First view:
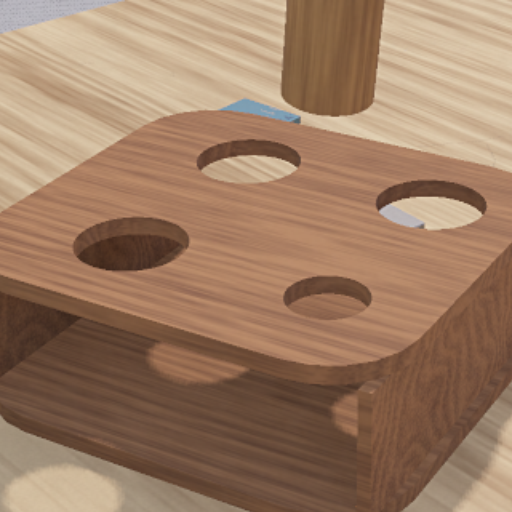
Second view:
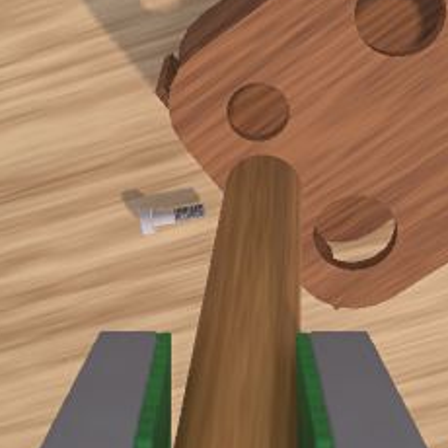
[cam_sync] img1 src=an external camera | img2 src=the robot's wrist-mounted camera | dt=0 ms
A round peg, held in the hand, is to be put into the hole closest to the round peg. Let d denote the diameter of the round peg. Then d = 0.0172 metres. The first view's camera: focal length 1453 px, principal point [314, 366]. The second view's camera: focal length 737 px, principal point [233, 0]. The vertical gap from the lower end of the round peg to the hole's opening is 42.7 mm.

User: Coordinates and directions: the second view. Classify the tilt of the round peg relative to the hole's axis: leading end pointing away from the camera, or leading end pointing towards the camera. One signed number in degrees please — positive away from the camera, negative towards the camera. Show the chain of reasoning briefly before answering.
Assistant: If it were straight, the round peg would be seen about 29° from end-on
It's seen about 32° from end-on
Its back end leans 32 - 29 = 3° away from the camera, so its leading end points towards the camera
=> -3
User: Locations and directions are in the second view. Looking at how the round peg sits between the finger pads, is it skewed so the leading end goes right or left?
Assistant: Right
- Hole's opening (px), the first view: [327, 297]
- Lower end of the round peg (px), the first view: [327, 94]
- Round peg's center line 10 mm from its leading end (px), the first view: [331, 43]
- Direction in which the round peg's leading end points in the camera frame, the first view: [-0.08, 0.80, 0.59]
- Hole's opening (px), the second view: [258, 112]
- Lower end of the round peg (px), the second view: [264, 188]
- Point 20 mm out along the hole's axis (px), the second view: [260, 144]
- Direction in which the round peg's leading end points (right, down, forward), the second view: [0.10, -0.30, 0.95]
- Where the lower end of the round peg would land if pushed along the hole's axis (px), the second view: [257, 112]
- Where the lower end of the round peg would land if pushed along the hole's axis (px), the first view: [327, 297]
